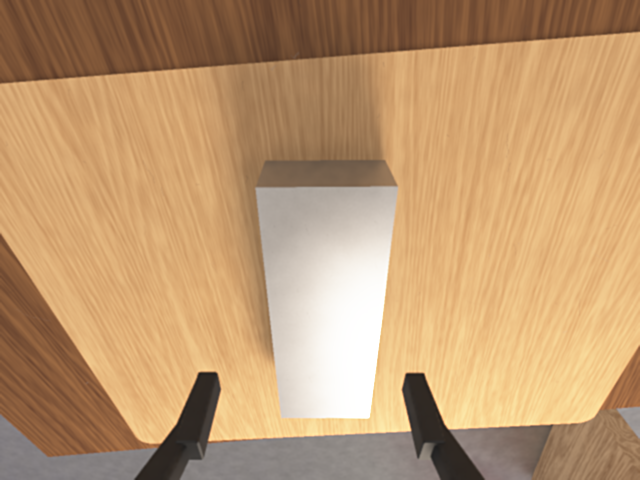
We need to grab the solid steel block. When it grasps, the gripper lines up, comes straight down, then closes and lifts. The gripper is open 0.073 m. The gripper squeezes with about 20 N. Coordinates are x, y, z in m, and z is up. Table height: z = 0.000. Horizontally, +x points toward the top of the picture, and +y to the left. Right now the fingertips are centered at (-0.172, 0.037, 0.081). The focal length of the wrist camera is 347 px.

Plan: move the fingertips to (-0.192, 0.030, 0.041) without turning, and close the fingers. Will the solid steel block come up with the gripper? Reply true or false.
false
